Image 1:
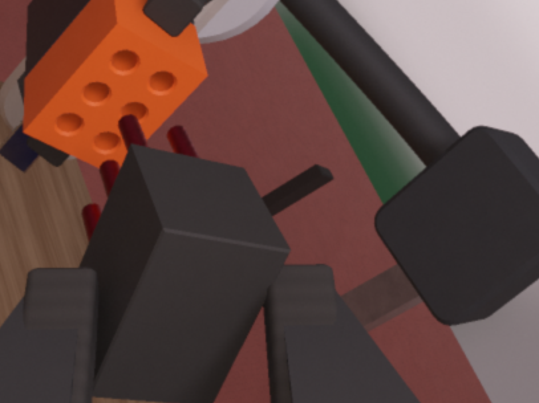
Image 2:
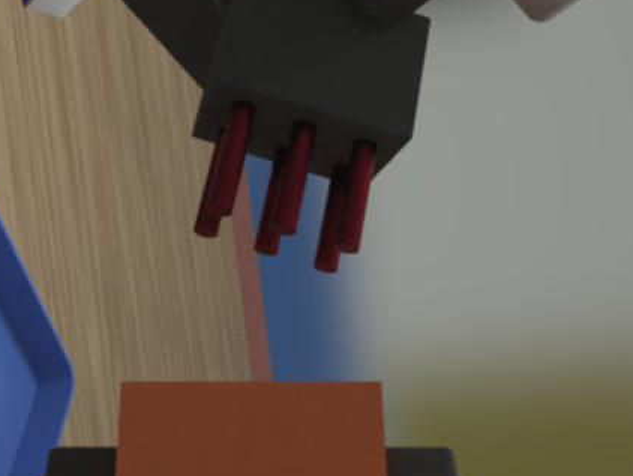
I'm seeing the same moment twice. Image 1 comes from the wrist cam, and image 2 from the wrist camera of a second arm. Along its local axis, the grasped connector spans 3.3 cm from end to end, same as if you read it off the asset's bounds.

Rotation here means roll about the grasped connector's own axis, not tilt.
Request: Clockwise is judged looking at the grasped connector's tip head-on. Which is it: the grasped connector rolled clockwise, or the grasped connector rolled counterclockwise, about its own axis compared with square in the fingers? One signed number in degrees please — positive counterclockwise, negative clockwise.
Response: 23
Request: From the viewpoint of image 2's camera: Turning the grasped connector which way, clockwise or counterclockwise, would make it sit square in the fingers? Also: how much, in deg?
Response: clockwise, 23°
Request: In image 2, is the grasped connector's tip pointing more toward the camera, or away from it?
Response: toward
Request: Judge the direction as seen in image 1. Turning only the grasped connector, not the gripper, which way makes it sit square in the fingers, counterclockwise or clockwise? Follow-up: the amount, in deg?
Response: counterclockwise, 23°
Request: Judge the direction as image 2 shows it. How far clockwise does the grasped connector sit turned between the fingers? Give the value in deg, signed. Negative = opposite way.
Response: -23
